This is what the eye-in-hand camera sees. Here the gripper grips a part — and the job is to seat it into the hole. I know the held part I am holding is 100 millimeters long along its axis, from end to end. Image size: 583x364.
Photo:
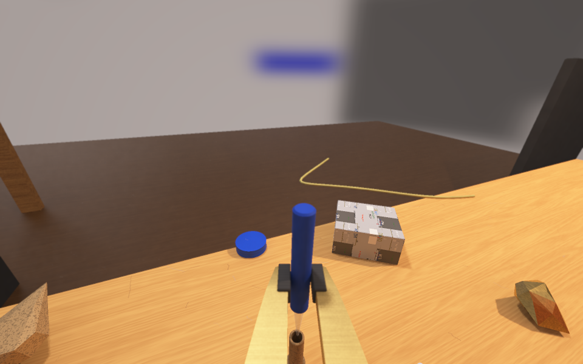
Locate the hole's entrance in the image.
[296, 336]
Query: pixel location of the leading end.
[297, 334]
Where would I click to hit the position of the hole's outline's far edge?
[297, 331]
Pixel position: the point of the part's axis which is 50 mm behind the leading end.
[300, 281]
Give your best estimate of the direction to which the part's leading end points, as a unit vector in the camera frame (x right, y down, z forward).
[-0.02, 0.90, 0.43]
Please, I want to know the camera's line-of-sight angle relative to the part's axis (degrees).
31°
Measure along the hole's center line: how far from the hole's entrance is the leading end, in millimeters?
1.0 mm
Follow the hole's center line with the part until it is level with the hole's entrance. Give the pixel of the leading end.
[297, 335]
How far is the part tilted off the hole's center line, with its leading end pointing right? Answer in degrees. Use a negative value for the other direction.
0
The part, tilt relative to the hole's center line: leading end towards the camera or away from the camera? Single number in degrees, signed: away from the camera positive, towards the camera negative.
0
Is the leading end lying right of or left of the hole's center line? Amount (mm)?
right, 0.4 mm
